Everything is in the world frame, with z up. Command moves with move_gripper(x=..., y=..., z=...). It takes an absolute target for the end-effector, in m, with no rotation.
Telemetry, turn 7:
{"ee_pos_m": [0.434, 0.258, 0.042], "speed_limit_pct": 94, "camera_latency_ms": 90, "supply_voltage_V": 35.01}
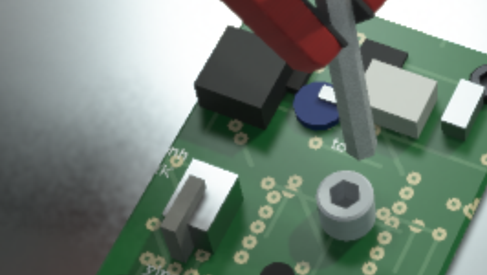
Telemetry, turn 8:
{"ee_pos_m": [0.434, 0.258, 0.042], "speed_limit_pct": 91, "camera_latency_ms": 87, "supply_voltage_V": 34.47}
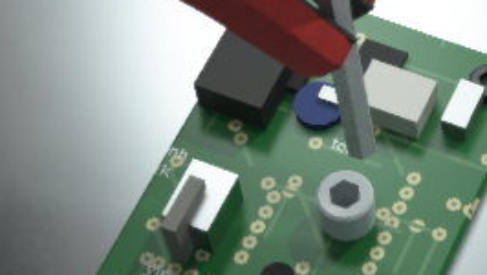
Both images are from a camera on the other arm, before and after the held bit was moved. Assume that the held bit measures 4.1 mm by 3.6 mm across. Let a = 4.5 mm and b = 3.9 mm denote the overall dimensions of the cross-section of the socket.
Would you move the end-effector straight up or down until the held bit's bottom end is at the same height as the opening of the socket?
move_gripper(x=0.434, y=0.258, z=0.032)
